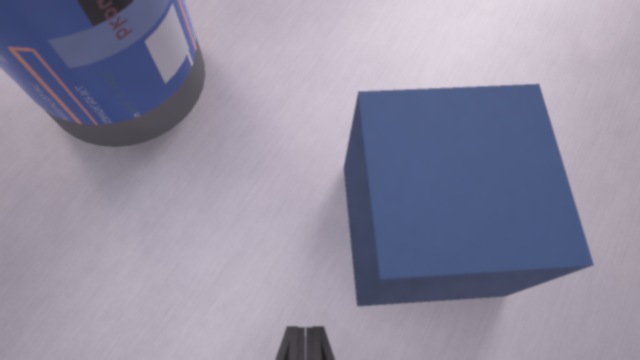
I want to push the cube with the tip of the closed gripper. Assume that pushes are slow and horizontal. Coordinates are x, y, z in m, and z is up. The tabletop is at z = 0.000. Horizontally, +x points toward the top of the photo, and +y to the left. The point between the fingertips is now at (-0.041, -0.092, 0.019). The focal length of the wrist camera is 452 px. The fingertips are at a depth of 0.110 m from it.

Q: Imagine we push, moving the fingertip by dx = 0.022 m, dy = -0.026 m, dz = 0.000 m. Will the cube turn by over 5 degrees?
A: Yes
